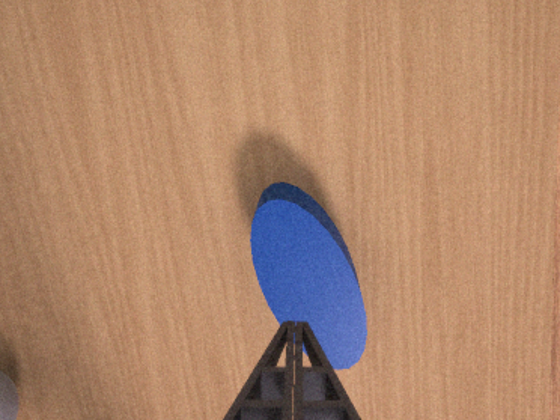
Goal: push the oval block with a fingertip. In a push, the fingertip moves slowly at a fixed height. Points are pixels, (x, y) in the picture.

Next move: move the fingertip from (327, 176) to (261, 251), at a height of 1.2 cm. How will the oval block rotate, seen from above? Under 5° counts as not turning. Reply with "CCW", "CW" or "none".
CCW
